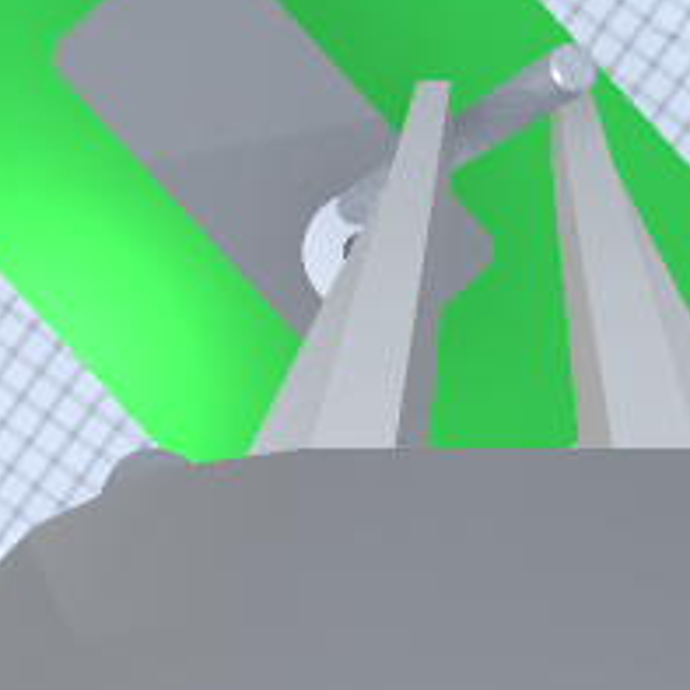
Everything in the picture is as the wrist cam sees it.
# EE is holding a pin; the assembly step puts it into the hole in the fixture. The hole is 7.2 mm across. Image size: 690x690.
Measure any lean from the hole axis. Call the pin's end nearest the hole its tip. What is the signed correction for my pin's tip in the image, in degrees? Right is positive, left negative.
24°
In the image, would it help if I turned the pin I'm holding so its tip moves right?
Yes
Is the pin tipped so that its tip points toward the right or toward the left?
Its tip points toward the left.
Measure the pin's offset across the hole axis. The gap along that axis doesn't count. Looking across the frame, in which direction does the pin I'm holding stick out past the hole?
To the left.
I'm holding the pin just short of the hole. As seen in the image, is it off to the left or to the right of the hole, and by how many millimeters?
To the left, 1.3 mm
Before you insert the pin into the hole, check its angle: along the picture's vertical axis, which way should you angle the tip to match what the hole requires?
Up
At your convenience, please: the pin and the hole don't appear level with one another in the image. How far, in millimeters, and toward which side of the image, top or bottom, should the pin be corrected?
Toward the bottom, 7.6 mm
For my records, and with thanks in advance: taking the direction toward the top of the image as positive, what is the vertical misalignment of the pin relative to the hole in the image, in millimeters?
+7.6 mm
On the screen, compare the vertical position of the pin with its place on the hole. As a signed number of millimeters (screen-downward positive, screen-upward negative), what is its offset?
-7.6 mm
